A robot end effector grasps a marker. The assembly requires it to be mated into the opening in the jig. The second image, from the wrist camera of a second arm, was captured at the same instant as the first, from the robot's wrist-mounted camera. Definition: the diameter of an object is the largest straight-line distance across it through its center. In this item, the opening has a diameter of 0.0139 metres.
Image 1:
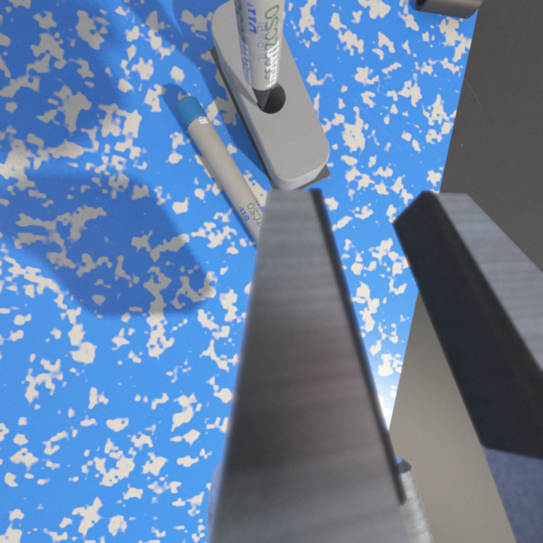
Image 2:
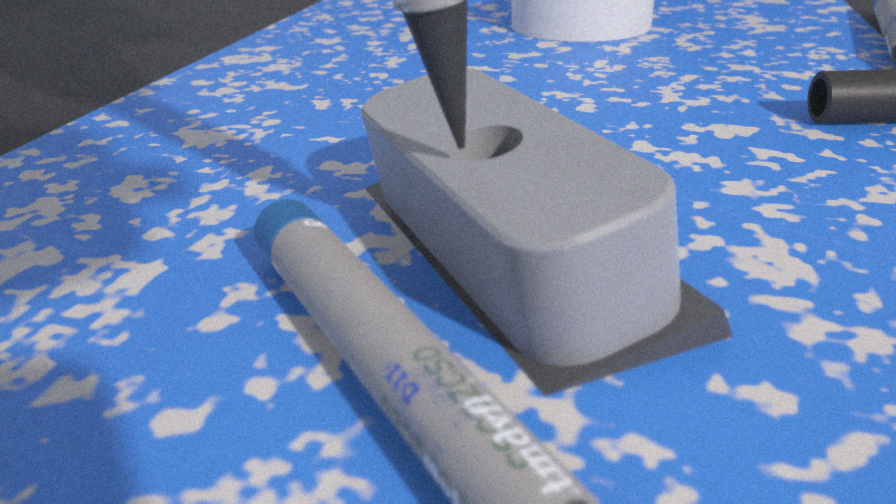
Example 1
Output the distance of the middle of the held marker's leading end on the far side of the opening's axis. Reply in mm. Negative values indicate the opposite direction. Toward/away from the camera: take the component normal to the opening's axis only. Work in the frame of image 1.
-6
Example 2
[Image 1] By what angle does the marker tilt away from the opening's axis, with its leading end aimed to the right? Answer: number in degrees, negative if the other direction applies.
-1
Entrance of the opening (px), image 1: (270, 97)
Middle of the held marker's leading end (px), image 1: (262, 108)
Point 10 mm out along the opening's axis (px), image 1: (270, 84)
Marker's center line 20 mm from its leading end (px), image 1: (261, 80)
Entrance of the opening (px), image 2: (484, 142)
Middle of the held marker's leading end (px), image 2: (461, 147)
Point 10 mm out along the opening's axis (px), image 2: (474, 90)
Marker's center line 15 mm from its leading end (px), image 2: (445, 63)
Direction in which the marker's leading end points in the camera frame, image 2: [0.18, 0.82, 0.54]
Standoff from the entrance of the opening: 3 mm
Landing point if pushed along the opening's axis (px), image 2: (464, 160)
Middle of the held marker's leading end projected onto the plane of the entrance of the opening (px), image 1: (262, 111)
